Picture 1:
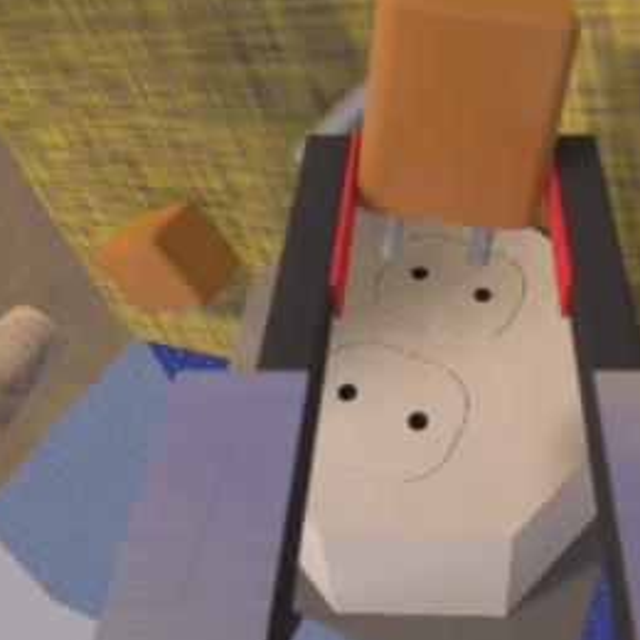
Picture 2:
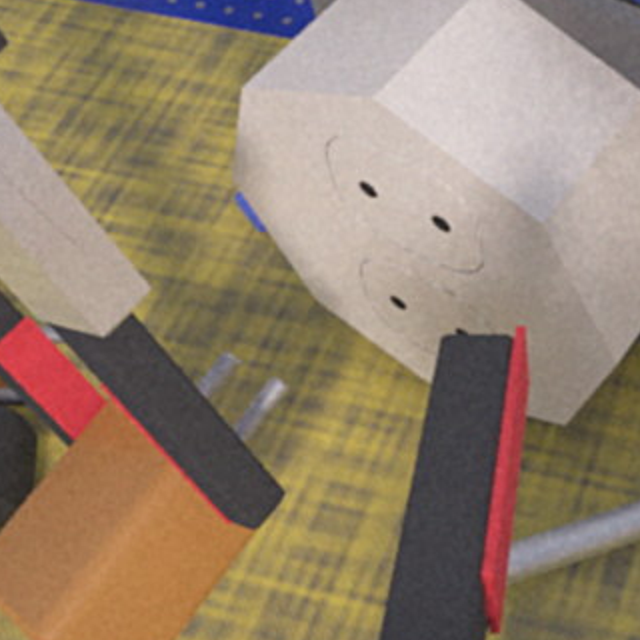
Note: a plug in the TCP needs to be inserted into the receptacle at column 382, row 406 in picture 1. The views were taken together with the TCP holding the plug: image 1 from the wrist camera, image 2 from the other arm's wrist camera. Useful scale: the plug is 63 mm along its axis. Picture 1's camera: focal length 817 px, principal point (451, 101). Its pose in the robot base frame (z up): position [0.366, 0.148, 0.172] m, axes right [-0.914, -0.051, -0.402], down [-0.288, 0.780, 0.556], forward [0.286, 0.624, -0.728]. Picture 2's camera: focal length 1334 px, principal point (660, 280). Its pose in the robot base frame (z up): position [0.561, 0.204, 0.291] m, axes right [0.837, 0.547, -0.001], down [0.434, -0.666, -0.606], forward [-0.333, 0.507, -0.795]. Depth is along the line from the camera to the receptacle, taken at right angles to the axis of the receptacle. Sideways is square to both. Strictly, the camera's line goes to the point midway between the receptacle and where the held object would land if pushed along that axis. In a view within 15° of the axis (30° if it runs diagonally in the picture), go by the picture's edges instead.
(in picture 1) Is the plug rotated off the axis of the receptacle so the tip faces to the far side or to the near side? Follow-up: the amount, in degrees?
10° to the near side
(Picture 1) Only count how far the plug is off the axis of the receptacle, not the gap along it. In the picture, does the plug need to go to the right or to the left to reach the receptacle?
It needs to go to the left.
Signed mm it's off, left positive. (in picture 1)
-14 mm
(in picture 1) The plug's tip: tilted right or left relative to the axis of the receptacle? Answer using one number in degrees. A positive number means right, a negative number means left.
-9
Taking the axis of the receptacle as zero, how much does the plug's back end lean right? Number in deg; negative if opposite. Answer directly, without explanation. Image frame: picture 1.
9
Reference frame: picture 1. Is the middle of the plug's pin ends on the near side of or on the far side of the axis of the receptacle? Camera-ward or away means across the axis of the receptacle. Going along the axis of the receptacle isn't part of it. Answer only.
Far side
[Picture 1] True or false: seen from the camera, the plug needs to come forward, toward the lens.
True
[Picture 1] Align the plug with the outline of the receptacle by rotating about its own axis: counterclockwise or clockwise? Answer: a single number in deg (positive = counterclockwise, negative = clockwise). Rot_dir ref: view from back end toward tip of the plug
-24
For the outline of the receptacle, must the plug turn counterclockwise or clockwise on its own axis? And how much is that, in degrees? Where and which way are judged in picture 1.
24° clockwise
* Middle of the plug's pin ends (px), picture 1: (433, 259)
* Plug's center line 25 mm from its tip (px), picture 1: (450, 160)
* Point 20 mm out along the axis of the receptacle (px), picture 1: (377, 355)
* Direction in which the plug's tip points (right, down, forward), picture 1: [-0.14, 0.88, 0.44]
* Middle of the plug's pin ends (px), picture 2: (256, 369)
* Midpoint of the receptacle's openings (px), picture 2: (404, 206)
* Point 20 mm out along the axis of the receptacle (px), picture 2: (345, 271)
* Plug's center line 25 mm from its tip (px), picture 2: (177, 471)
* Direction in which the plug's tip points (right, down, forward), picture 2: [0.54, -0.78, 0.31]
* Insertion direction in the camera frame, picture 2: [0.50, -0.69, 0.53]
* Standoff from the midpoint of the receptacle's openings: 42 mm
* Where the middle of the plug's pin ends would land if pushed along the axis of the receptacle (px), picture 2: (382, 230)
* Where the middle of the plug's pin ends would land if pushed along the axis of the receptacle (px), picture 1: (436, 375)
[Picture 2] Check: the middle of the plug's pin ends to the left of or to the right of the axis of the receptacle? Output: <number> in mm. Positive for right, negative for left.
0
